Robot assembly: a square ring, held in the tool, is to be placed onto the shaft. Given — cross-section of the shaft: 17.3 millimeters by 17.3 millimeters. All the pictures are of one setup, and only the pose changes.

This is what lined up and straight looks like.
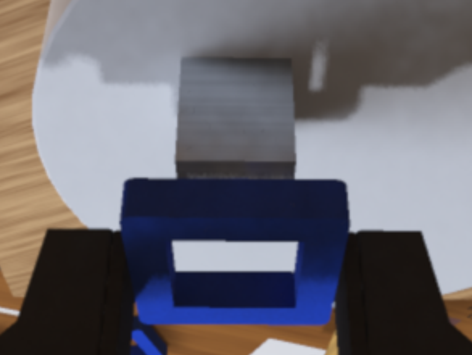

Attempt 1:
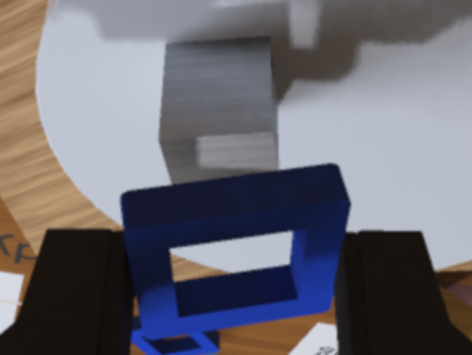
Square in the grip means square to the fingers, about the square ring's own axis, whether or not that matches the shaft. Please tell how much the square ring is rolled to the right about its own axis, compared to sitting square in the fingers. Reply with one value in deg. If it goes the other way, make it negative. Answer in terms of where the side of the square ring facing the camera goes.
-0.2
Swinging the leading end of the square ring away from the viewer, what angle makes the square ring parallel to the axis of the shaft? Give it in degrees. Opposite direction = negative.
-1.8
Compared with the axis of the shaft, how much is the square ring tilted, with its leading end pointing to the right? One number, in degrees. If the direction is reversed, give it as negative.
-10.3
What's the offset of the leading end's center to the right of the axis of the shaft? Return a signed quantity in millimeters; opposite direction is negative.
1.5
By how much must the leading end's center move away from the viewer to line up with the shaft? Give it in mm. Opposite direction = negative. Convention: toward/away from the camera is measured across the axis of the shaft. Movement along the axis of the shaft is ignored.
2.6
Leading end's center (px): (231, 239)
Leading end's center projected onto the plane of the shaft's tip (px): (232, 161)
